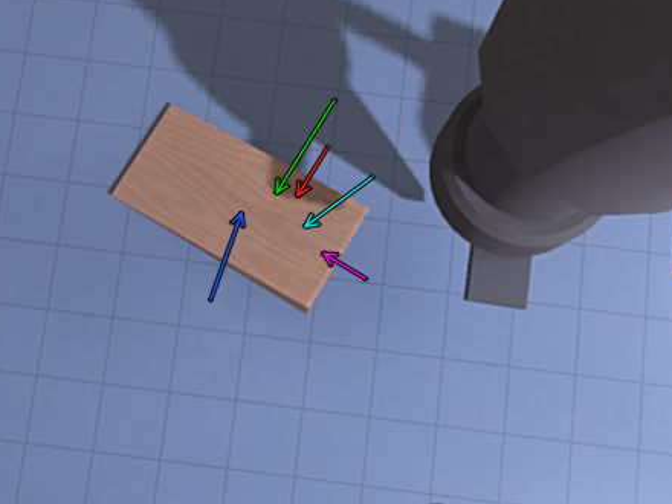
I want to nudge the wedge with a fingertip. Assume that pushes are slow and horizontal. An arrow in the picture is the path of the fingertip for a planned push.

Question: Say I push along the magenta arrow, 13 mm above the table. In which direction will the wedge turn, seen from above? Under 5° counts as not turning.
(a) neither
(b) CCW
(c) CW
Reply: a
